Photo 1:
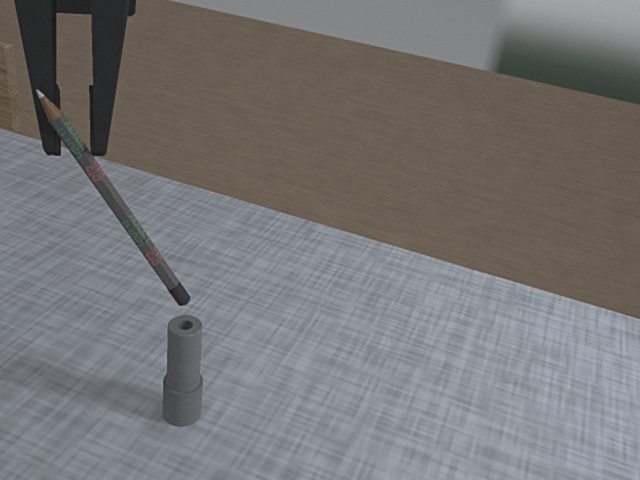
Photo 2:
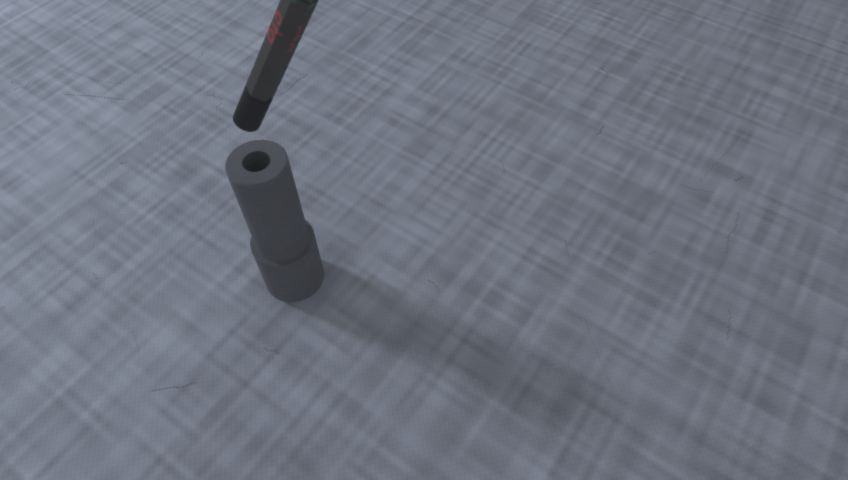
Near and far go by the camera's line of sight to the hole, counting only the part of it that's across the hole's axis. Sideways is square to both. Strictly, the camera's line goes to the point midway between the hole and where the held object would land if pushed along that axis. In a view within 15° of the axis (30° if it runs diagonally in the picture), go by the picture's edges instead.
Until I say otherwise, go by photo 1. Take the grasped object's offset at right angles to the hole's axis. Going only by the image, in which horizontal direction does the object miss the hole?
Leftward

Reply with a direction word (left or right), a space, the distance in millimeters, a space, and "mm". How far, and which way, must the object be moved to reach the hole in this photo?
right 0.7 mm

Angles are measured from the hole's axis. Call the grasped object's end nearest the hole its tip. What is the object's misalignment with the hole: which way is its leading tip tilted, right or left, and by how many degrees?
Right, 29 degrees

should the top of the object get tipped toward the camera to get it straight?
no

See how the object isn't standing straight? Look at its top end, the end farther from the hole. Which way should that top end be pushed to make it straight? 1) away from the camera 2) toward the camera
1
